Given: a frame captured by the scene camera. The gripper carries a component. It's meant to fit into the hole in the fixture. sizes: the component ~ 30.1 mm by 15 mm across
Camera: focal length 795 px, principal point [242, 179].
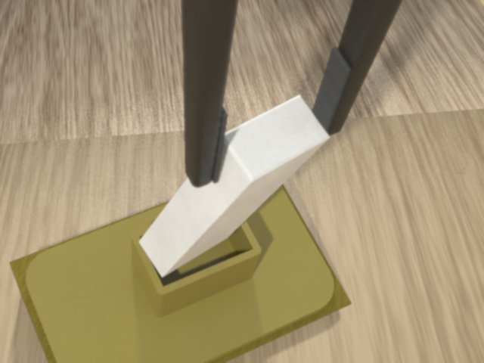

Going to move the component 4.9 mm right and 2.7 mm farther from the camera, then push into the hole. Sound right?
Not yet. Swing the component's rear end 15° left, pivoting on its tip. Twist it 11° clockwise, as seen from its rear end. Then make that move, and push it straight in.
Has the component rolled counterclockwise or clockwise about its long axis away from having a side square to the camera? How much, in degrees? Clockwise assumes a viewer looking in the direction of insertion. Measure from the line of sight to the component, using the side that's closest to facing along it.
16° clockwise
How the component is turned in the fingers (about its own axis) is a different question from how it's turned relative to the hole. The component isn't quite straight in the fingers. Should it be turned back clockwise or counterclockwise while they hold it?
It should be turned back clockwise, 10 degrees.
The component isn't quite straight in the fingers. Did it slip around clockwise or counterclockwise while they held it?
It slipped around counterclockwise, 10 degrees.
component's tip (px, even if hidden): [183, 240]
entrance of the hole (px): [196, 242]
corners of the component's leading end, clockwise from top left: [141, 243], [203, 207], [223, 238], [162, 275]
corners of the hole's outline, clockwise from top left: [139, 236], [228, 201], [253, 248], [163, 286]
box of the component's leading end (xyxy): [141, 207, 223, 275]
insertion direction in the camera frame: [-0.12, 0.48, 0.87]
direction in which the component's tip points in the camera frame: [-0.37, 0.41, 0.84]
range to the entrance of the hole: 29.4 cm
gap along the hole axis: 6.1 mm
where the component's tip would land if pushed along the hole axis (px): [182, 247]
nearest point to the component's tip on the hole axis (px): [197, 235]
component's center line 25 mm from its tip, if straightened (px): [187, 209]
